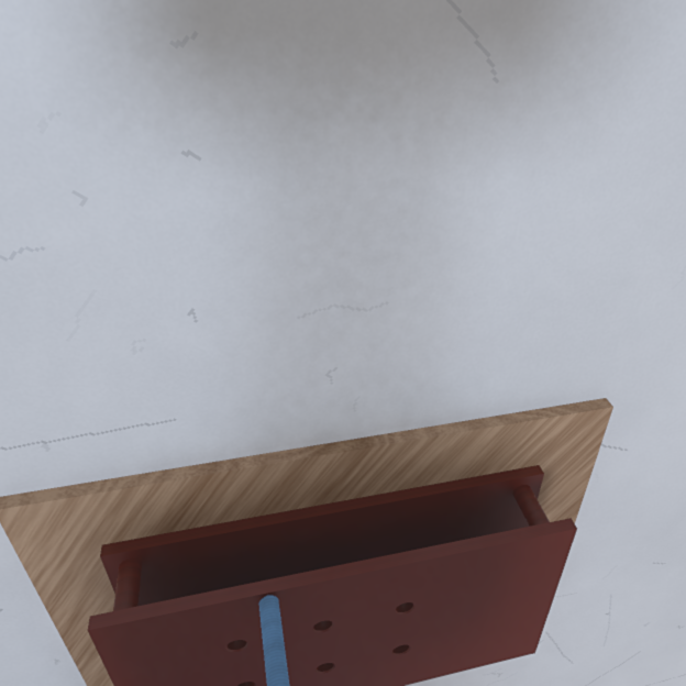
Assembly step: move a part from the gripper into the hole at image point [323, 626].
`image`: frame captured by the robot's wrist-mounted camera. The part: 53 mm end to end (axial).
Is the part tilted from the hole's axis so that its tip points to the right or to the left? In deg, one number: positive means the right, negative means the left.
-1.5
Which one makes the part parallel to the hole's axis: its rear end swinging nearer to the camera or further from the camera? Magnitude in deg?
3.4° further
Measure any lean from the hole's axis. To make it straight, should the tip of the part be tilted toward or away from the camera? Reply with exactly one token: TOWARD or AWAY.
TOWARD
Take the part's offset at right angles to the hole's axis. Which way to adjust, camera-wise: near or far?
Far.
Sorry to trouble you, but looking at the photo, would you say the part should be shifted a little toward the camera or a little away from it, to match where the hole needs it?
away
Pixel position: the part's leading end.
[268, 599]
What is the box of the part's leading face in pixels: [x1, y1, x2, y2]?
[261, 595, 275, 603]
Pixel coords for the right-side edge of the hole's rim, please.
[332, 624]
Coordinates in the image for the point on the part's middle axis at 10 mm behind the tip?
[273, 645]
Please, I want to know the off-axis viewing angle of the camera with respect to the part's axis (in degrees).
56.6
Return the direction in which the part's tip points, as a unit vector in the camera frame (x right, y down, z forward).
[-0.24, -0.48, 0.85]
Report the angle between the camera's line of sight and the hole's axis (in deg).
63.0
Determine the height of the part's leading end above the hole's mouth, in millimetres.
0.2
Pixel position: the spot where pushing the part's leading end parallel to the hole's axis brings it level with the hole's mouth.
[268, 598]
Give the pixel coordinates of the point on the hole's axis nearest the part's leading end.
[323, 627]
